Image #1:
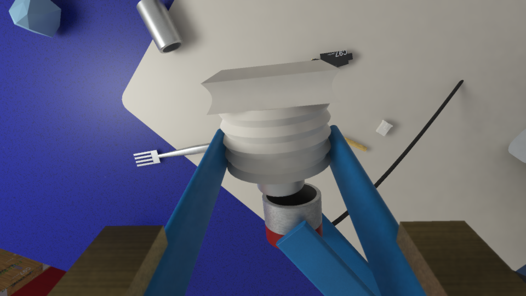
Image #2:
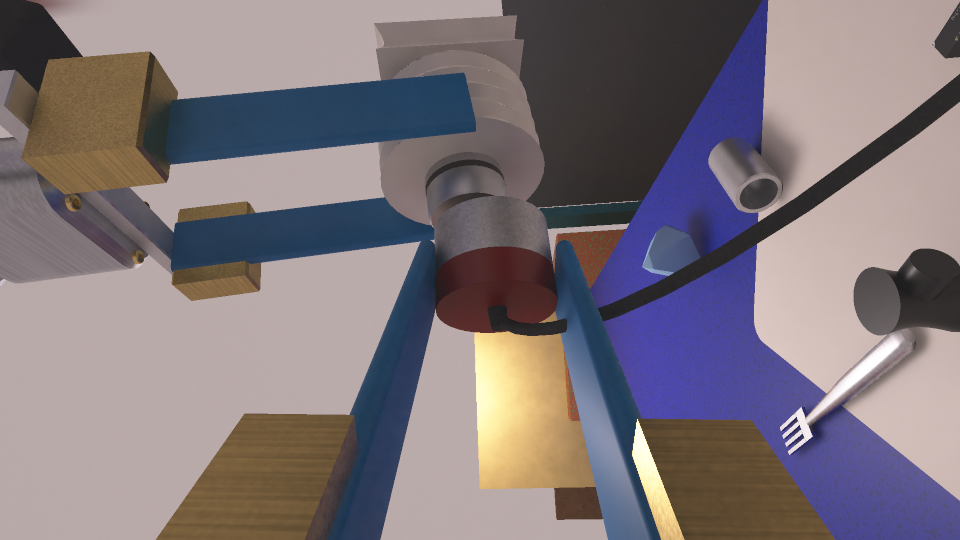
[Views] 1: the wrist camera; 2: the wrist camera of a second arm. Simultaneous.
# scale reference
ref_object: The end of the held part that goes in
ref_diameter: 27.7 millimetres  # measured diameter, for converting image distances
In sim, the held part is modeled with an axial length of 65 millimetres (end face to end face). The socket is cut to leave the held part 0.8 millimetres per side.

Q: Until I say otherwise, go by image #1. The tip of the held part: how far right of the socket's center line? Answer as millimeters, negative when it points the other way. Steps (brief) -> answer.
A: Tip at (280, 184), socket at (291, 193)
Gap along the axis ≈ 9.1 mm
Pushed straight in, it lands at (282, 198)
Its miss has a component of 9.6 px left
Scale that way ≈ 1.67 px/mm
Offset = 9.6 / 1.67 = 5.7 mm
Answer: -5.7

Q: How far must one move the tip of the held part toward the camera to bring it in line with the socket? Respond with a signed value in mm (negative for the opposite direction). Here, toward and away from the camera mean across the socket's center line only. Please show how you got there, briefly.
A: Image #1: tip at (280, 184), socket at (291, 193)
Image #2: tip at (470, 217), socket at (490, 229)
Let g be the gap along the axis, d the offset away from image #1's camera, and s the offset to the right in image #1
s ≈ -5.8 mm
In image #1 it looks 5.5 mm out along the axis: 0.9 g + 0.45 d + 0.01 s = 5.5
In image #2 it looks -6.5 mm across the axis (right is positive): 0.99 d + 0.1 s = -6.5
Solving: g = 9.2 mm, d = -6.0 mm
Answer: -6.0

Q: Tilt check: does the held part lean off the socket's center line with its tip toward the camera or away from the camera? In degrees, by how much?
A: away, 5°
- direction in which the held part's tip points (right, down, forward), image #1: [0.10, 0.92, 0.37]
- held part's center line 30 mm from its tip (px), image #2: (459, 151)
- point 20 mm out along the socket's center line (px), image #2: (486, 180)
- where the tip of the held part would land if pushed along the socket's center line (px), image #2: (471, 240)

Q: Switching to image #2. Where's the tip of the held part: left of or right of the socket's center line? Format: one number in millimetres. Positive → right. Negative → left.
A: -6.3

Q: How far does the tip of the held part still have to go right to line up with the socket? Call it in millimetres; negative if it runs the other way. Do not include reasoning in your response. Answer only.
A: +6.3
